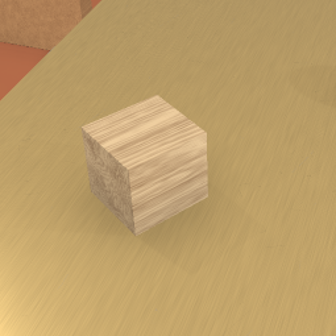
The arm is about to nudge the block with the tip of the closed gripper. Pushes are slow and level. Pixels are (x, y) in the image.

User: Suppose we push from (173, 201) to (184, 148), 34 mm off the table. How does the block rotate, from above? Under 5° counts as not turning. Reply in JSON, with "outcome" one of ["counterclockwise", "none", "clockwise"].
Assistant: {"outcome": "counterclockwise"}
